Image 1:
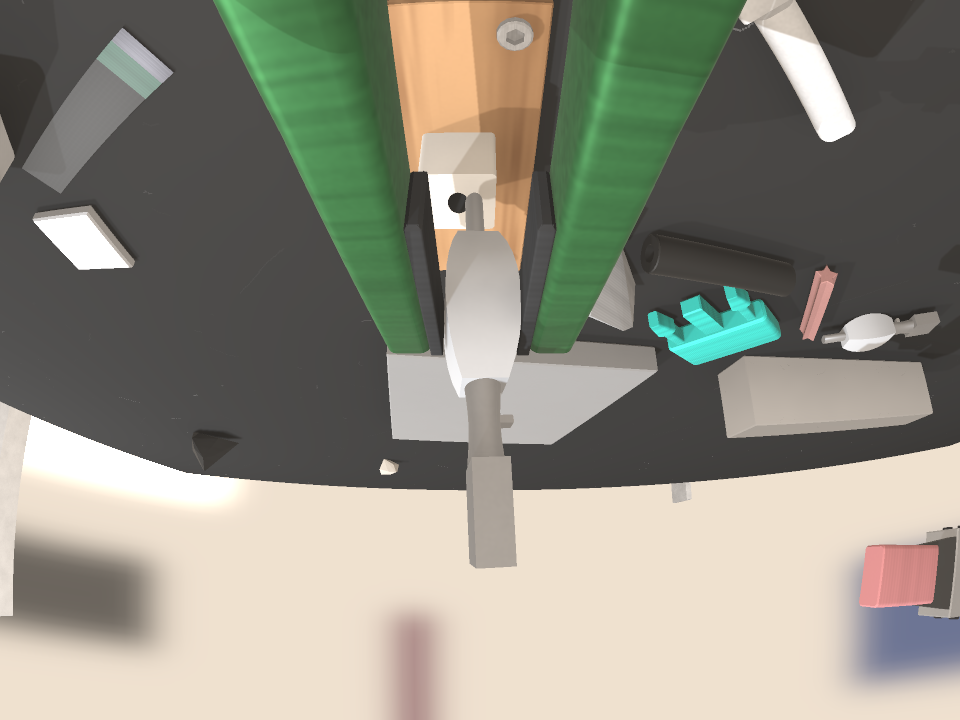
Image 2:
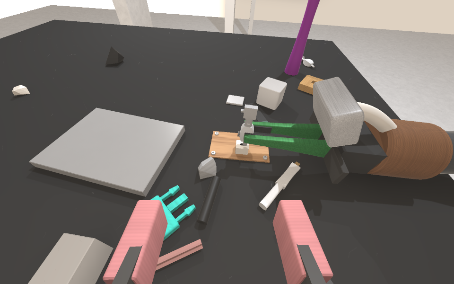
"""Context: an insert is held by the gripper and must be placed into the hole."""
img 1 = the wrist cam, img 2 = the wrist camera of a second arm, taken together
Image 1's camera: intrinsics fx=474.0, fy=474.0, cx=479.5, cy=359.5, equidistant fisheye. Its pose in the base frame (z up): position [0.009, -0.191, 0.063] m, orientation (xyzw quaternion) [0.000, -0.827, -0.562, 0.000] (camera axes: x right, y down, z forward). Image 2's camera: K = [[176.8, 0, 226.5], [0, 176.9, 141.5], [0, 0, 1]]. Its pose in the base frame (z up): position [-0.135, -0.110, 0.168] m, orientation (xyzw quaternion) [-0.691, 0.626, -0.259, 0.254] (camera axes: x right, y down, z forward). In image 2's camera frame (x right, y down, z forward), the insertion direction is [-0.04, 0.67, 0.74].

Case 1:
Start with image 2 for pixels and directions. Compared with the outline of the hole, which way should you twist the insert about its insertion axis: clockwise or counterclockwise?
Twist it counterclockwise.
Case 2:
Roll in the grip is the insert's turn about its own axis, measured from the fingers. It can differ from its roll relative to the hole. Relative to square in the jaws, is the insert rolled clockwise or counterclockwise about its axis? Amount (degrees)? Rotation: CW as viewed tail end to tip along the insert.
Clockwise, 5 degrees
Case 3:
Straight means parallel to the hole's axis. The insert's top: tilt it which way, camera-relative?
Away from the camera.
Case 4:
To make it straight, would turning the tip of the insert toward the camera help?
Yes
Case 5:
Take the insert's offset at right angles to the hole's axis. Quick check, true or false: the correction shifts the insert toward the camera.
False
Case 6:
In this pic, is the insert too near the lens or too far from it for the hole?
Too near
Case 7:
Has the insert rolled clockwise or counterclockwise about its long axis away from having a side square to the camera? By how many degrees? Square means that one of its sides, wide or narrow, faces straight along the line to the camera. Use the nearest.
Unclear from this view: somewhere between 23 degrees clockwise and 52 degrees counterclockwise. A closer look or another angle would help.
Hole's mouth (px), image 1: x=458, y=203
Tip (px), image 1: x=473, y=201
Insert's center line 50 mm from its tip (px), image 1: x=487, y=497
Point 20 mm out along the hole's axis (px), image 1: x=455, y=297
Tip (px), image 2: x=244, y=145
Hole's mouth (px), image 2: x=242, y=144
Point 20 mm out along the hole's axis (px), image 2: x=244, y=132
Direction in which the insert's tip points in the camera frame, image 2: [-0.03, 0.64, 0.77]
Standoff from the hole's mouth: 0.002 m
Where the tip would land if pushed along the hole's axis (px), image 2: x=244, y=146
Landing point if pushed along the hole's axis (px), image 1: x=473, y=194
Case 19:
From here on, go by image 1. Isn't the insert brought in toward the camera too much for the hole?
Yes
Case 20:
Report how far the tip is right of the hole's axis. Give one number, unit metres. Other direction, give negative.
0.003
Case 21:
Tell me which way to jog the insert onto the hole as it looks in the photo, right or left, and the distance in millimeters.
Left, 3 millimeters
